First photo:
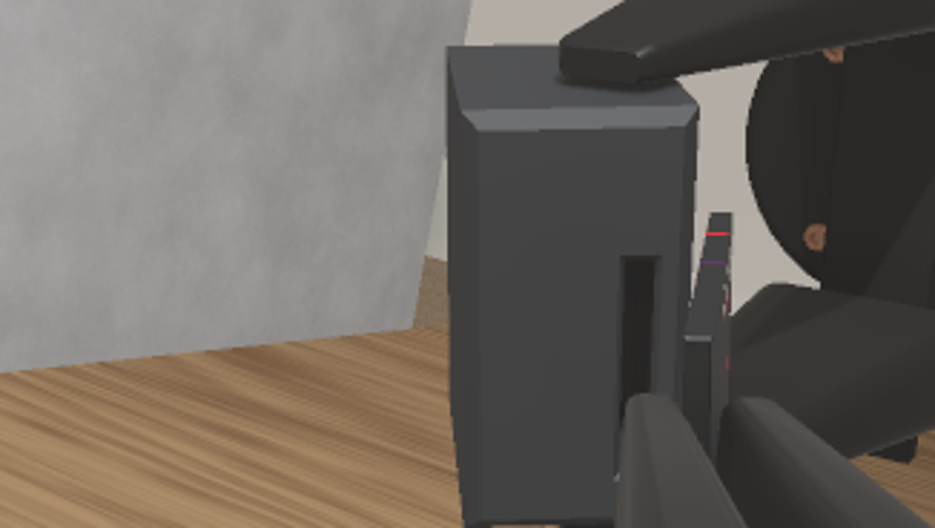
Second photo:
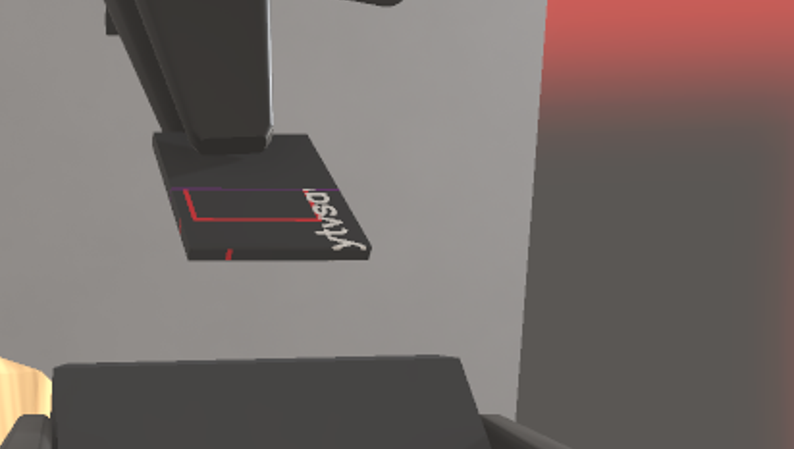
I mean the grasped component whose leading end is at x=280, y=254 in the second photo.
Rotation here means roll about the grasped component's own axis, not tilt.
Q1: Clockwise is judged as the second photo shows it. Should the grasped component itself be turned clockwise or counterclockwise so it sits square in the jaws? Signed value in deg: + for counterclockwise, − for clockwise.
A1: 5

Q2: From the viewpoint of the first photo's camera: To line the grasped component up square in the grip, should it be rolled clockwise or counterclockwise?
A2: clockwise

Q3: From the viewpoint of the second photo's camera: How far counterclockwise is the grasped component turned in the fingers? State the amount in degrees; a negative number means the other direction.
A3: -5

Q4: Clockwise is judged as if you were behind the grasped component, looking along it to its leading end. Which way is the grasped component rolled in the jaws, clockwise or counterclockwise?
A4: counterclockwise
